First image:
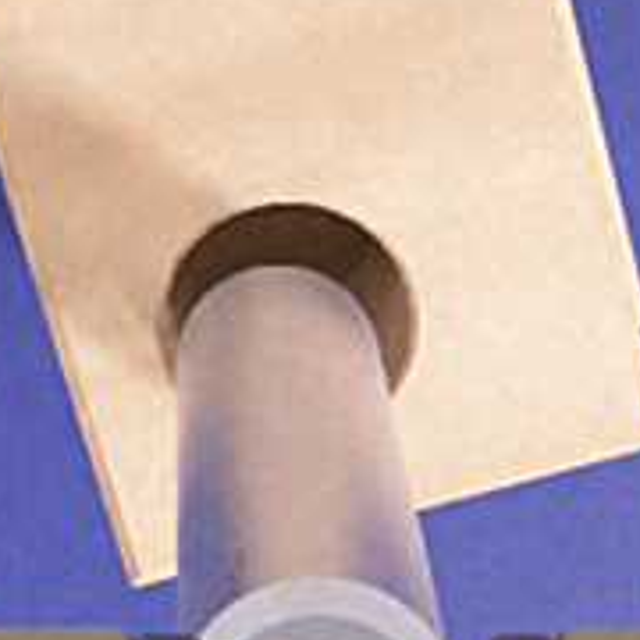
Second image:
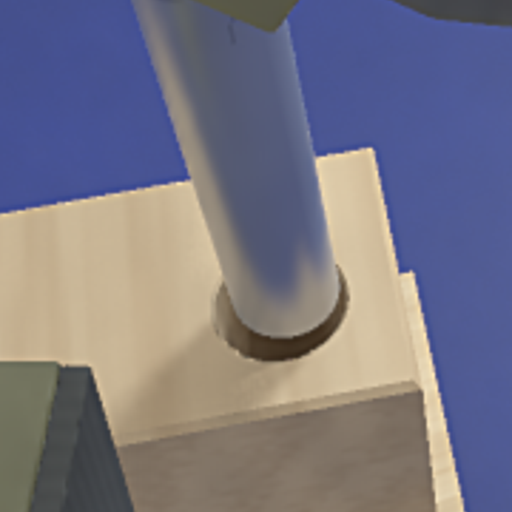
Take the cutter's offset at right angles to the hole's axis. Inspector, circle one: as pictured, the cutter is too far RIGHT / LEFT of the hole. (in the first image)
Left
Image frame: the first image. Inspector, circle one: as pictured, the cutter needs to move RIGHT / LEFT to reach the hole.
Right
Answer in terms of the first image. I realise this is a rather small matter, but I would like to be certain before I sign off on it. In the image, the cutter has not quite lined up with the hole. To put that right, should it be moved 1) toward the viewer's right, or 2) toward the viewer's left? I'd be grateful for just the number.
1
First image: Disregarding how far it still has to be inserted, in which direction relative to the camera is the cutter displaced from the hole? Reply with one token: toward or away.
away
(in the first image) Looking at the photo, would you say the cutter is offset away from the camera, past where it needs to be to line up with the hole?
Yes
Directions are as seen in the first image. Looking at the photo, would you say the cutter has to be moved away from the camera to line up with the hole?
No
